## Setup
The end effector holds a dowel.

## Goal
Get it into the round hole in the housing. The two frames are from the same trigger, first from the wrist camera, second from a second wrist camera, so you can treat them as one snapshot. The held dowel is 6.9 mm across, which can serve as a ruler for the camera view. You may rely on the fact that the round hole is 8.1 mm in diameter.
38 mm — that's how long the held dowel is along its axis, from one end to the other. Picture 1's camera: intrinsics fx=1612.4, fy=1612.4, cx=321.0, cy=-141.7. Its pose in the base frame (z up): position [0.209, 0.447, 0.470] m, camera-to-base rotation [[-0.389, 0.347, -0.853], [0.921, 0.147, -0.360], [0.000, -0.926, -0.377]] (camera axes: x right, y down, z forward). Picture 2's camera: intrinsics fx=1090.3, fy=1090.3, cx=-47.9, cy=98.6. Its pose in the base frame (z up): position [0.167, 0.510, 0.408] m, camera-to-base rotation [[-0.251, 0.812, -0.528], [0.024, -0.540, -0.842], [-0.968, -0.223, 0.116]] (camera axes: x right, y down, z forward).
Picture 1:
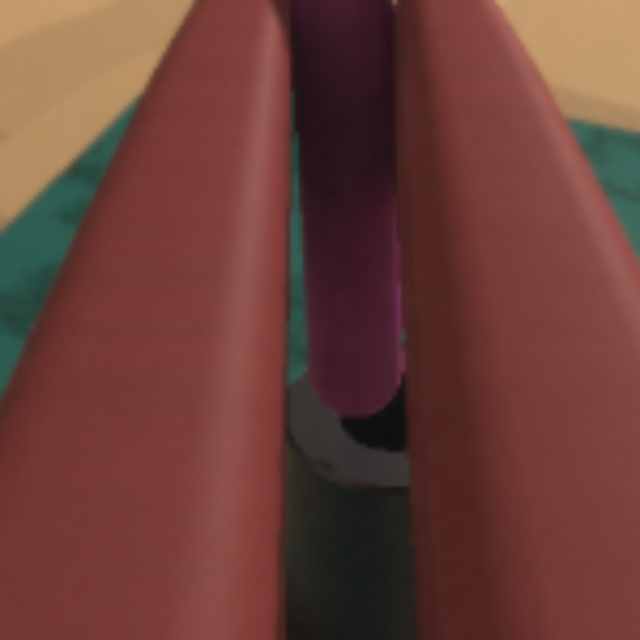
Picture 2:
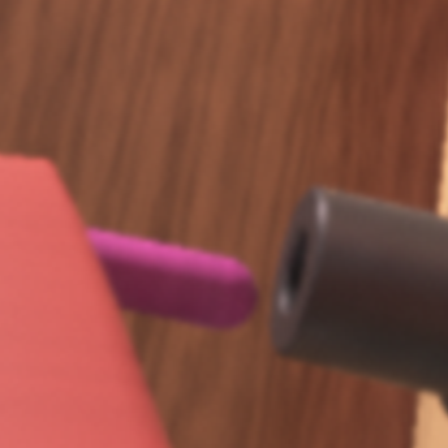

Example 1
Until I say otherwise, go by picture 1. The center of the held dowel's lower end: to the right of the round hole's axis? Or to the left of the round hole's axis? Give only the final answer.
Left

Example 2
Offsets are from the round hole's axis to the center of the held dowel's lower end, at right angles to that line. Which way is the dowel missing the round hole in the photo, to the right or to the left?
It's missing it to the left.

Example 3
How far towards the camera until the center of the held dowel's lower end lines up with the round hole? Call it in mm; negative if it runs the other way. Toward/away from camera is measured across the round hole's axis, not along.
-2.8

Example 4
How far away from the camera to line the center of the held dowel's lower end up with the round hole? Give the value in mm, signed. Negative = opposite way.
2.8

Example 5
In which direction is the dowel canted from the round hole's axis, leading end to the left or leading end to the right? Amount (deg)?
2 deg right

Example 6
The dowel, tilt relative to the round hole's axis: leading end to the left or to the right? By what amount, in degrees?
2 deg right
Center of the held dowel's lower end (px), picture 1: (356, 404)
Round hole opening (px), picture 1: (390, 409)
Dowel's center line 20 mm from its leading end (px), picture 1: (347, 174)
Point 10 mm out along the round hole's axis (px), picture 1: (393, 301)
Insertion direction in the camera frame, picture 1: [0.00, 0.93, 0.38]
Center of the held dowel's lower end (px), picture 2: (256, 301)
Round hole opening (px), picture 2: (293, 269)
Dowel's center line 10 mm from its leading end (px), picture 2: (152, 279)
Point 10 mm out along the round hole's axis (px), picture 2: (190, 245)
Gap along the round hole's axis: 2.8 mm
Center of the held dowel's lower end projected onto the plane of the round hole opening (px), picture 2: (286, 308)
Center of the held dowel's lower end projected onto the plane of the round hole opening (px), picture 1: (356, 434)
